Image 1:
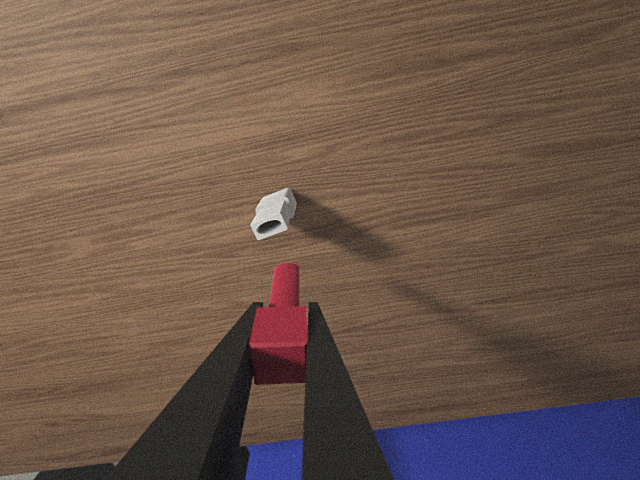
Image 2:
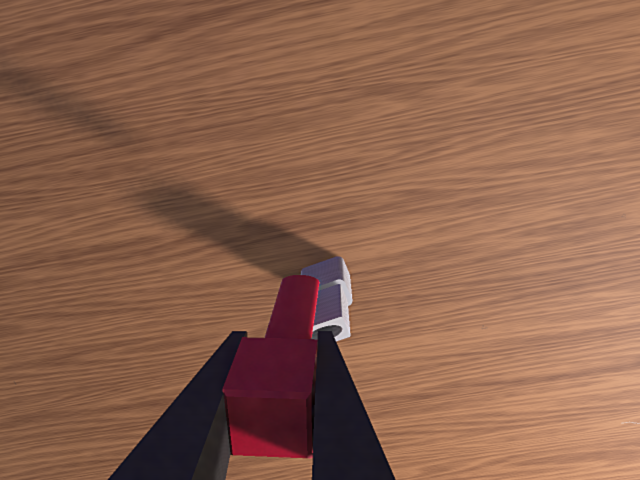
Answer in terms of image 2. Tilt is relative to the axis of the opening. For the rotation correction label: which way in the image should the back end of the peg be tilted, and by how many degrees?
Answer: Right, 3°
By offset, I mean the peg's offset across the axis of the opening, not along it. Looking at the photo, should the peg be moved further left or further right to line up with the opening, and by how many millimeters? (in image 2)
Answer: Further right, 10 mm
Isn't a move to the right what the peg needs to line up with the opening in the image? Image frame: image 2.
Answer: Yes
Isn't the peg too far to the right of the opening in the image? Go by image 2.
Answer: No
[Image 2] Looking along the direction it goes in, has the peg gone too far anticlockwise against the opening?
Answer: No
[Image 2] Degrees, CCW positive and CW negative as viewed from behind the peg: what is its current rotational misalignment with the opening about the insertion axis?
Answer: -21°
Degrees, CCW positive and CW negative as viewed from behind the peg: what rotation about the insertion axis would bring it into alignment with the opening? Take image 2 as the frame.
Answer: 21°
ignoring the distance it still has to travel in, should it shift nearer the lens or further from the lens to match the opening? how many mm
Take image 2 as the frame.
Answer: further from the lens, 22 mm
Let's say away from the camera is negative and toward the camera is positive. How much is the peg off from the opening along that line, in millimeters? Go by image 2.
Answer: +22 mm
